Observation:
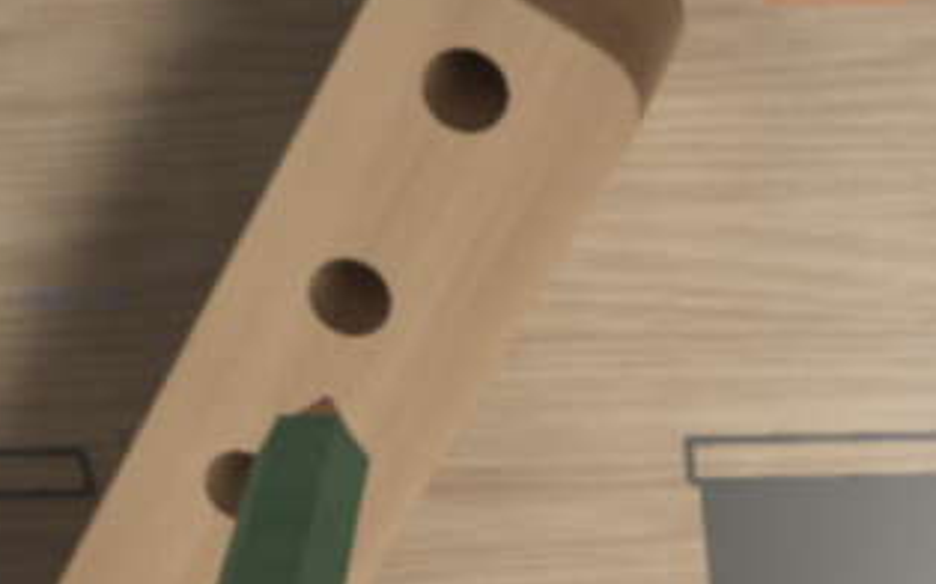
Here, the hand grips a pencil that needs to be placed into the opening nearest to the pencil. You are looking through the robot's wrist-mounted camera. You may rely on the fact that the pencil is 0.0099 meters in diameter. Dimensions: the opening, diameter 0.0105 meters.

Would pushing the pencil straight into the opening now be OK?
Not yet. Swing the pencil's back end 8.4° left, pivoting on its leading end. Move the pencil 1.8 mm left and 7.7 mm toward the top of the picture. Then slide it straight in.

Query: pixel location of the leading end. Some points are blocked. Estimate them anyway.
(326, 401)

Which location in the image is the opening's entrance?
(465, 90)

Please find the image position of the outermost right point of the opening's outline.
(509, 90)

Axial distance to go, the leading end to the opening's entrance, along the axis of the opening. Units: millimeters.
75.4 mm

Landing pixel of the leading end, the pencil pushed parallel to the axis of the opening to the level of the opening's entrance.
(487, 153)

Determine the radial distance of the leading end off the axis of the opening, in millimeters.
7.9 mm
